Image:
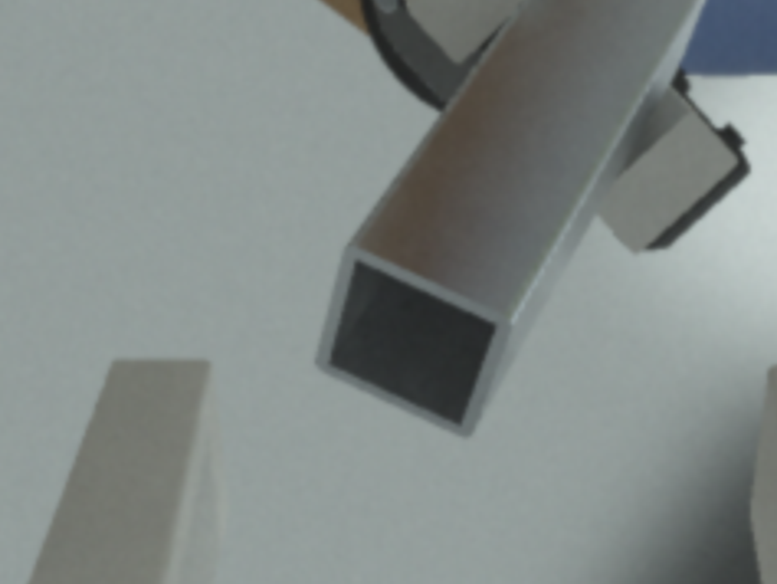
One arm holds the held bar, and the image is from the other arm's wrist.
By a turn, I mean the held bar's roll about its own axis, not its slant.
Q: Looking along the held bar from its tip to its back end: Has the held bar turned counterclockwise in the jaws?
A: yes
